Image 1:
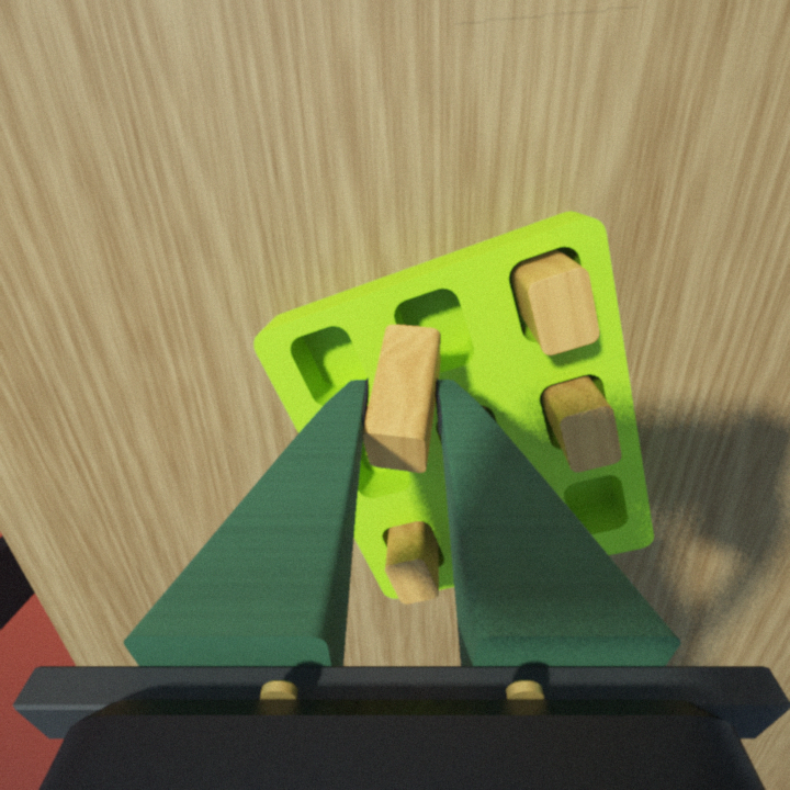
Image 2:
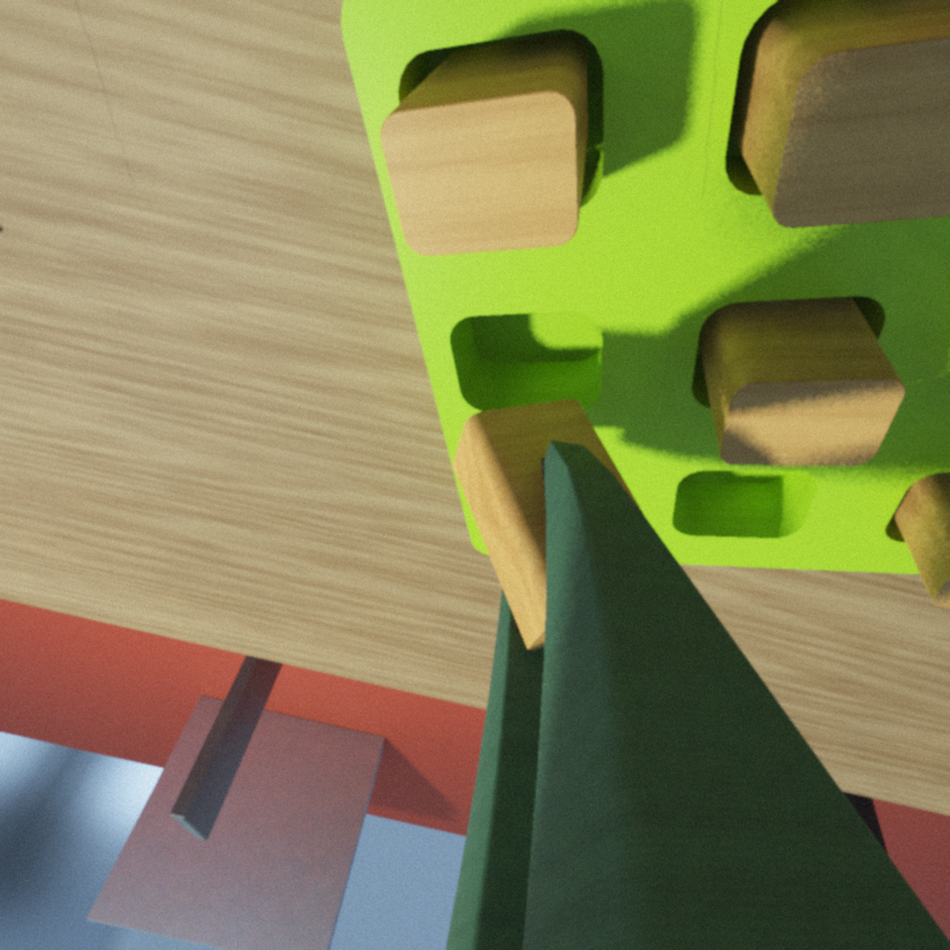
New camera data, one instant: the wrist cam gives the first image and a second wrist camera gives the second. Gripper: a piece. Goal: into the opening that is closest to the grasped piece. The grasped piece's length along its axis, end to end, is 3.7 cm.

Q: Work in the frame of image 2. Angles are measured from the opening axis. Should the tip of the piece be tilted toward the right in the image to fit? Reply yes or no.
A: yes
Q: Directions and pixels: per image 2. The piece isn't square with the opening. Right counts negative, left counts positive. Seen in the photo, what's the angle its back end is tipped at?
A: -30°
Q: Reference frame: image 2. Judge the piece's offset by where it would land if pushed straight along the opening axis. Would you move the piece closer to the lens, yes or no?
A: Yes
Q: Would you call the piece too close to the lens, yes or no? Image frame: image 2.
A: No
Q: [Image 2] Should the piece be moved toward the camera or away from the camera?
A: toward the camera
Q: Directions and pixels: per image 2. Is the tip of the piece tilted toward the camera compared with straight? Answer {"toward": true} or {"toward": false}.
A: {"toward": true}
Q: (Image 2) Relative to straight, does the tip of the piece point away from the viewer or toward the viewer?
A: toward
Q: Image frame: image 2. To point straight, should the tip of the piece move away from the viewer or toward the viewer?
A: away
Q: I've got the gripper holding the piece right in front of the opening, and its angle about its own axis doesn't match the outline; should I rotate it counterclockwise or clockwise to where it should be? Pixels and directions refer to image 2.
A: Rotate it 20° counterclockwise.
